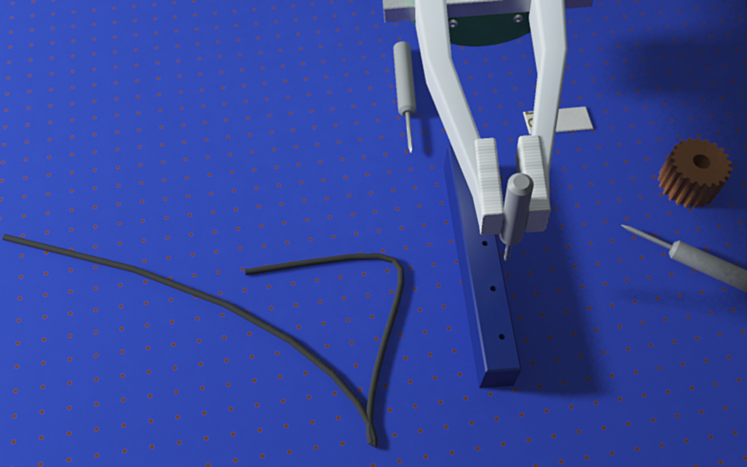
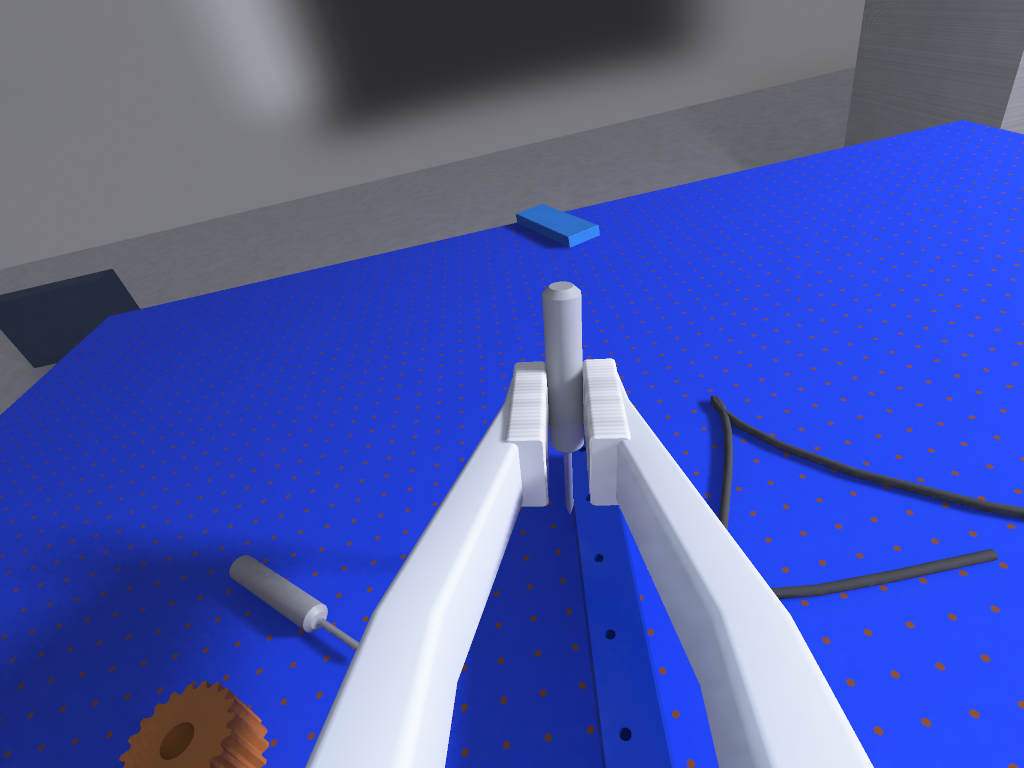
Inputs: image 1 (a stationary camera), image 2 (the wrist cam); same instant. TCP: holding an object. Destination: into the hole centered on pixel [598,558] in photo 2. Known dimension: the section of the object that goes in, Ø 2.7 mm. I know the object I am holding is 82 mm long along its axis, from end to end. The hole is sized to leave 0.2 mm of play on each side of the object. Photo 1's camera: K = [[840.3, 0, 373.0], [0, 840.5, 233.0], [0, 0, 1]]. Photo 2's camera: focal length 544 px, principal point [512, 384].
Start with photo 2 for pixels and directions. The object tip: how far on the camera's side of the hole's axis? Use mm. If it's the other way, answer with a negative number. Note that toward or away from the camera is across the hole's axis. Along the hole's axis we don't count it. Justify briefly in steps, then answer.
Photo 2: tip at [569, 513], hole at [598, 558]
Photo 1: tip at [506, 261], hole at [484, 243]
Let g be the gap along the axis, d the offset away from photo 2's camera, and s the offset to the right in photo 2
s ≈ -6.6 mm
In photo 2 it looks 15.5 mm out along the axis: 0.58 g + 0.81 d + 0.02 s = 15.5
In photo 1 it looks -5.4 mm out along the axis: 0.53 g - 0.76 d - 0.38 s = -5.4
Solving: g = 6.3 mm, d = 14.8 mm
Answer: -14.8
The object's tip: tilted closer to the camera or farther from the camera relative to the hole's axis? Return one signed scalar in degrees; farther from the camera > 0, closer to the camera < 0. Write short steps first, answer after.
If it were straight, the object would be seen about 40° from end-on
It's seen about 46° from end-on
Its back end leans 46 - 40 = 6° farther from the camera, so its tip points closer to the camera
Answer: -6
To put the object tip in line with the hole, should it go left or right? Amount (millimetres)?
right, 6.6 mm
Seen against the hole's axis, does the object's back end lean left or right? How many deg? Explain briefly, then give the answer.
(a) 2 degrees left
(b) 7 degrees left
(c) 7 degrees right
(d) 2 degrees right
Tip at [569, 513]
50 mm back along its center line: [565, 389]
If it were straight, that would be at [545, 400]
The difference has a component of 21.0 px right
At about 3.43 px/mm, that's 21.0 / 3.43 = 6.1 mm
Its back end leans asin(6.1 / 50) = 7° that way, so its tip points left
Answer: c
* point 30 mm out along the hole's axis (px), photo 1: [494, 211]
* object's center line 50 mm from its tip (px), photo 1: [514, 216]
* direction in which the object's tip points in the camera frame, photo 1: [0.07, 0.42, 0.90]
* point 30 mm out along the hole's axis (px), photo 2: [587, 496]
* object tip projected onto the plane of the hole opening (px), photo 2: [572, 525]
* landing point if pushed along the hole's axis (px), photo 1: [503, 267]
